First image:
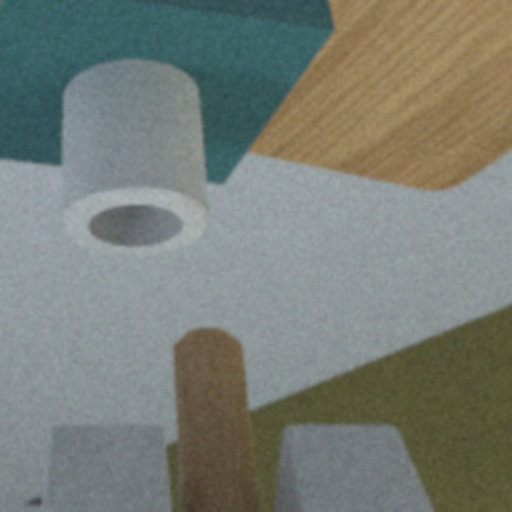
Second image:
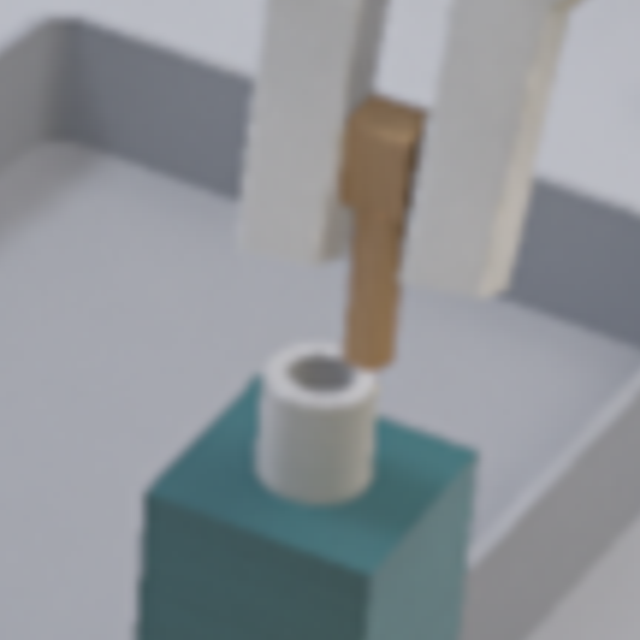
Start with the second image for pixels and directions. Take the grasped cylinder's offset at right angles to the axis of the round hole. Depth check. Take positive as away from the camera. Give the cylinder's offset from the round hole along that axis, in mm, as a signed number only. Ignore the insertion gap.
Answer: -9

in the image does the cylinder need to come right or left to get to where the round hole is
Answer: left

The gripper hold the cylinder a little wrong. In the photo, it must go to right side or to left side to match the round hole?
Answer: Left side
